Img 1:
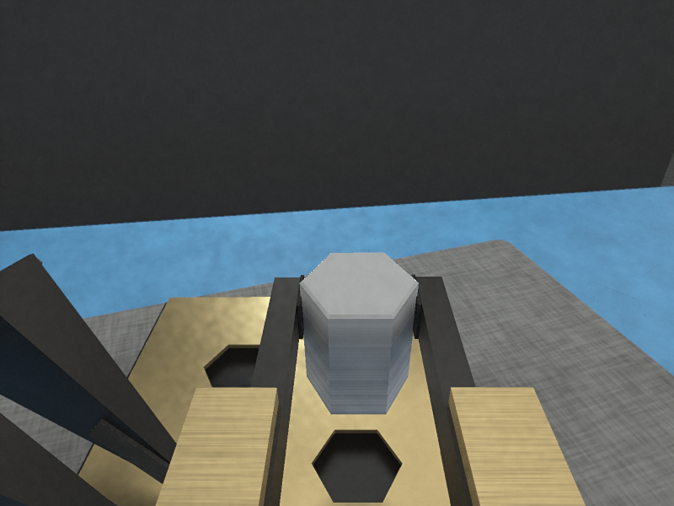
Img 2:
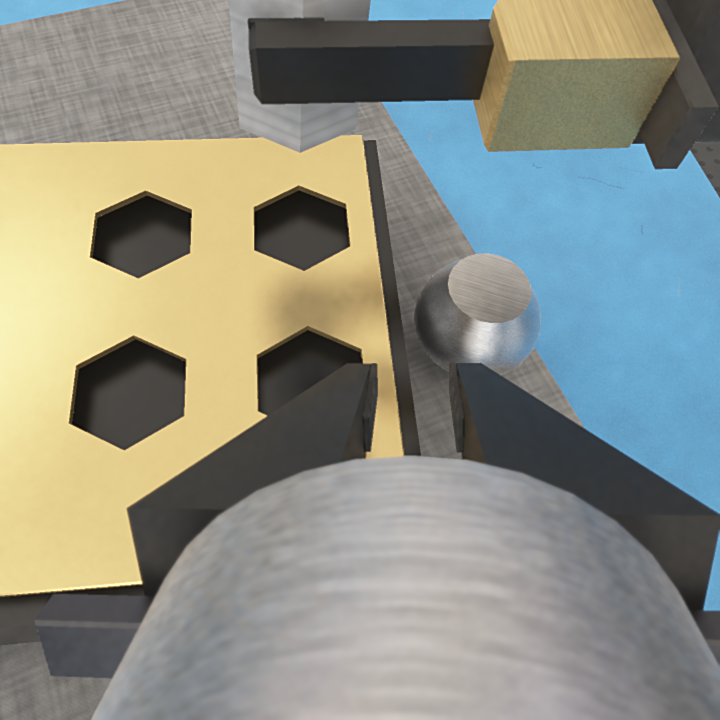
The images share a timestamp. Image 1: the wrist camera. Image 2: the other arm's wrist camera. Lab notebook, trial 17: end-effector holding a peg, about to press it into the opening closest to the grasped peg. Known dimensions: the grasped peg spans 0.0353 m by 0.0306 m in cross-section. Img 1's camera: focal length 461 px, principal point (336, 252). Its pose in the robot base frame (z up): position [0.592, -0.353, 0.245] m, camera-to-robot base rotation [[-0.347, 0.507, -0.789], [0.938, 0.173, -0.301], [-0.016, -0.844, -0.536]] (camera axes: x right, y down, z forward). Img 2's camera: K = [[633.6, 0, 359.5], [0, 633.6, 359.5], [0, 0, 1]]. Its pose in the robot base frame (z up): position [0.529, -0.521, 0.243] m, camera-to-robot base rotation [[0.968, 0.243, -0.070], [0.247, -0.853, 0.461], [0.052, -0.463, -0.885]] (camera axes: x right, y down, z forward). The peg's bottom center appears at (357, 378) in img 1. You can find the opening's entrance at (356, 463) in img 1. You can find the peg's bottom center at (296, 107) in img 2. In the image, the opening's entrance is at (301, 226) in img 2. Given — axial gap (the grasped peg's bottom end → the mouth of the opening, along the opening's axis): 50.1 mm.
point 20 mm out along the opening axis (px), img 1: (357, 432)
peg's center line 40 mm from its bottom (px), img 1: (358, 289)
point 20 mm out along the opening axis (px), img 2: (299, 185)
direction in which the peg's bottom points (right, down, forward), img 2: [-0.10, 0.47, 0.88]
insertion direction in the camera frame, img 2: [-0.05, 0.46, 0.88]
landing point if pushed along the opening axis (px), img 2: (302, 227)
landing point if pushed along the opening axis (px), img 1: (356, 464)

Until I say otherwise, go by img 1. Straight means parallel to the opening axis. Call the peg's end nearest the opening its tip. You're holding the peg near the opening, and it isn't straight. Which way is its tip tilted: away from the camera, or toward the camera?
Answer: away

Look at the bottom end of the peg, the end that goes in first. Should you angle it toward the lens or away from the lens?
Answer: toward

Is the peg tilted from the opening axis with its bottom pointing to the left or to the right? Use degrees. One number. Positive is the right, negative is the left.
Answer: -0.3
